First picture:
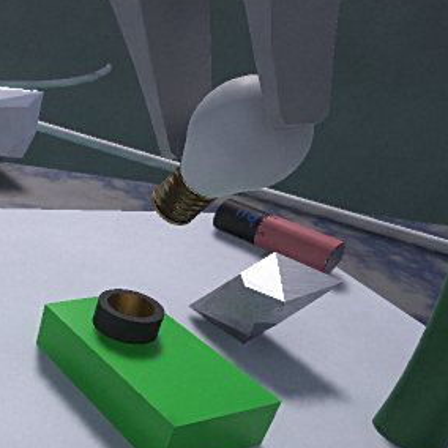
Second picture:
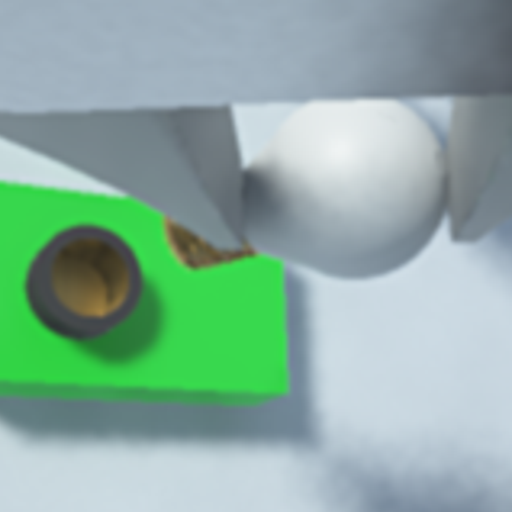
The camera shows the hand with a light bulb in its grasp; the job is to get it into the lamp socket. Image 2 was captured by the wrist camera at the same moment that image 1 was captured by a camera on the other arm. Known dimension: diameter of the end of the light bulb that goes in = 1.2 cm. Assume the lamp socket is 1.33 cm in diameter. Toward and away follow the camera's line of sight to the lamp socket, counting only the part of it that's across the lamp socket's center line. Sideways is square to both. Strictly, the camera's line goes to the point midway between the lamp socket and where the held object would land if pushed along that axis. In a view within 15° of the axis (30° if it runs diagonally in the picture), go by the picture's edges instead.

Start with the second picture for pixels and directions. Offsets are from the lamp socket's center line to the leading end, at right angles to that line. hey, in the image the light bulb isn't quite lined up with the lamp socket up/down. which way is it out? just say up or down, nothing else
down

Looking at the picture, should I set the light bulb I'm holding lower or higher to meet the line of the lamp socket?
higher

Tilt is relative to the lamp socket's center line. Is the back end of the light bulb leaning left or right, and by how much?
Right, 32°

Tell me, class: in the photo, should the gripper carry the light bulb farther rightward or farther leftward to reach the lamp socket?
It should carry it farther leftward.

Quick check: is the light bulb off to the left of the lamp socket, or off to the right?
It's off to the right.
